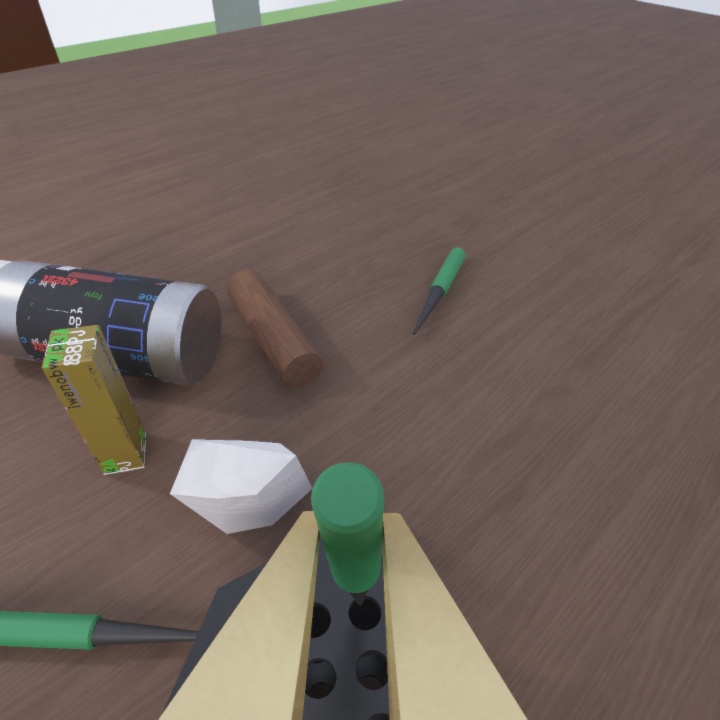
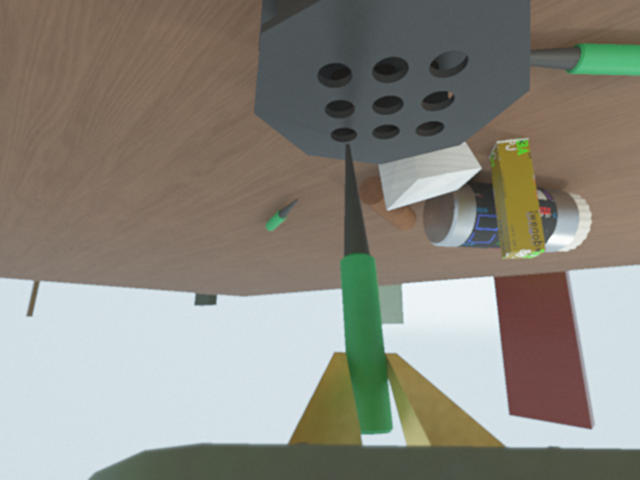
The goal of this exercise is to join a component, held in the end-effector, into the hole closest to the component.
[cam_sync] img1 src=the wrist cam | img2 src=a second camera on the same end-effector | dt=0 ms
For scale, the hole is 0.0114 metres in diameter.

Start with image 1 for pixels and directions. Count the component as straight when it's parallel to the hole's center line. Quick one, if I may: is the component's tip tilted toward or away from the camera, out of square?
Away

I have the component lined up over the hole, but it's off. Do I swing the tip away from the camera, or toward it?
Toward the camera.

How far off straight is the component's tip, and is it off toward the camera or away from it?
11°, away from the camera

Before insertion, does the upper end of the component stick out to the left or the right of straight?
left

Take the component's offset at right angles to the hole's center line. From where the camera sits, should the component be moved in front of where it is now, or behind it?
in front

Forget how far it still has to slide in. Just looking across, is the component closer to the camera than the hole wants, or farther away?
farther away

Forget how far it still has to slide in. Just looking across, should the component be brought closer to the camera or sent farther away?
closer

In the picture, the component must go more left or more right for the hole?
More right
